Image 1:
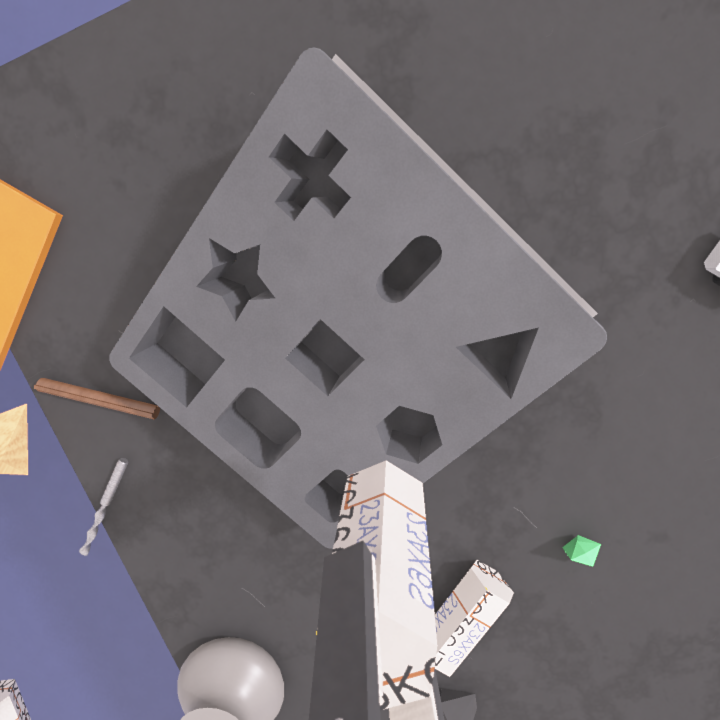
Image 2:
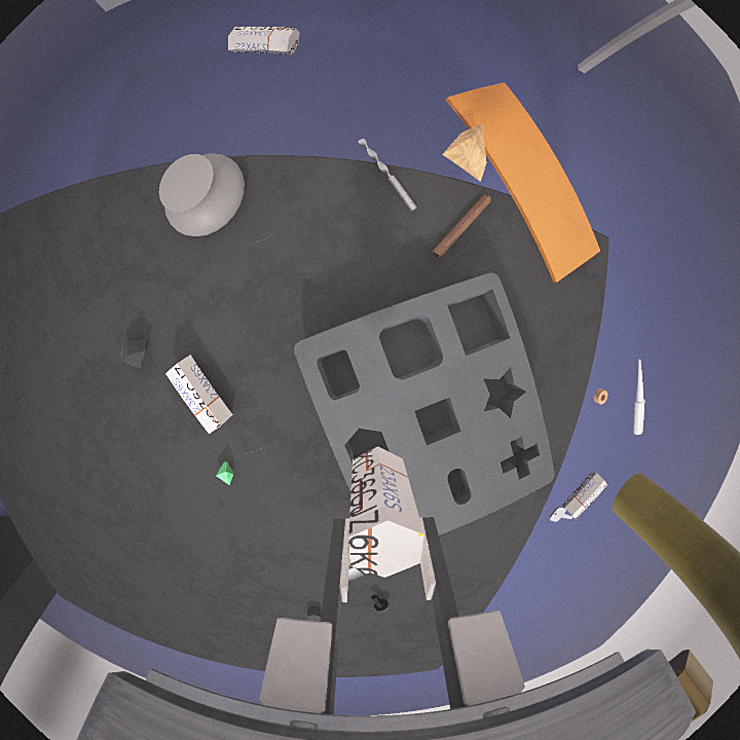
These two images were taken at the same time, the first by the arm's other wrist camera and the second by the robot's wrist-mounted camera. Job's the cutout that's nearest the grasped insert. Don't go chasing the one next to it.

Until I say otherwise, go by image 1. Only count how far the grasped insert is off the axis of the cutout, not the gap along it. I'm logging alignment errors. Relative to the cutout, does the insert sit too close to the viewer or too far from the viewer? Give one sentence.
It sits too close to the viewer.
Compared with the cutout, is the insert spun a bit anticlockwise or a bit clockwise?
clockwise
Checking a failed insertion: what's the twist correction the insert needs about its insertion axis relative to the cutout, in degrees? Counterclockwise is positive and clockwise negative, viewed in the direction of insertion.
20.7°
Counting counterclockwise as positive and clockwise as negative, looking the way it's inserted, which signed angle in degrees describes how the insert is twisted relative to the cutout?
-20.7°
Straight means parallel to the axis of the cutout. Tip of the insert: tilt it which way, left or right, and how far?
6.0° to the right
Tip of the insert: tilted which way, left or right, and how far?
6.0° to the left
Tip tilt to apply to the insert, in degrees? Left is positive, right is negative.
-6.0°
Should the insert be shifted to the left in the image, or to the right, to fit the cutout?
It should be shifted to the right.
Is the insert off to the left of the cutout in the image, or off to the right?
It's off to the left.
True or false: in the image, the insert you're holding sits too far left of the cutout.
True
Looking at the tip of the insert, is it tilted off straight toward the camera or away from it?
Away
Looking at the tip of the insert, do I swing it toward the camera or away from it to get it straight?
Toward
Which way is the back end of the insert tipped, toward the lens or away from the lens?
Toward the lens
